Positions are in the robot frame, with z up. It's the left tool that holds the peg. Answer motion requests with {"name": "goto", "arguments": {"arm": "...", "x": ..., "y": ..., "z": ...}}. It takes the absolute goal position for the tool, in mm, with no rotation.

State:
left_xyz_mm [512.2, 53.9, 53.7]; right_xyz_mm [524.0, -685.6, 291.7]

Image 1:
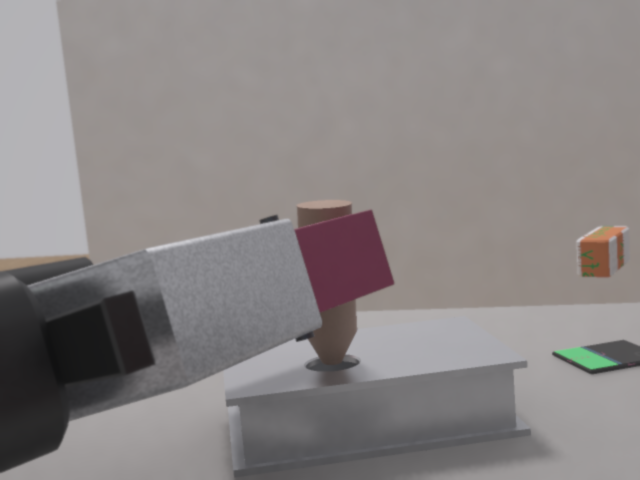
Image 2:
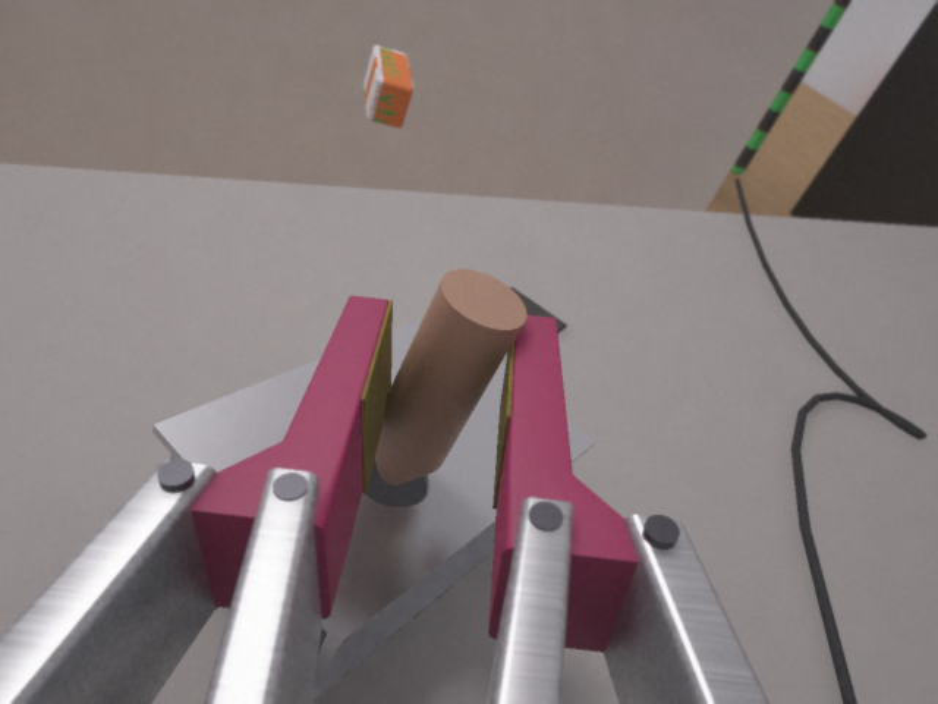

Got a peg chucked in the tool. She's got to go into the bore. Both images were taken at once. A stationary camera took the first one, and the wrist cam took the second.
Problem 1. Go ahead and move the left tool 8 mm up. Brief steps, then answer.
Now at [512.2, 53.9, 53.7]
Move by [0.0, 0.0, 8.0]
x: 512.2 + 0.0 = 512.2
y: 53.9 + 0.0 = 53.9
z: 53.7 + 8.0 = 61.7
Final answer: {"name": "goto", "arguments": {"arm": "left", "x": 512.2, "y": 53.9, "z": 61.7}}

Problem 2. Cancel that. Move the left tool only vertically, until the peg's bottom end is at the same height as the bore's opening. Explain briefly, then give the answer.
Now at [512.2, 53.9, 53.7]
Move by [0.0, 0.0, -0.3]
x: 512.2 + 0.0 = 512.2
y: 53.9 + 0.0 = 53.9
z: 53.7 - 0.3 = 53.4
Final answer: {"name": "goto", "arguments": {"arm": "left", "x": 512.2, "y": 53.9, "z": 53.4}}
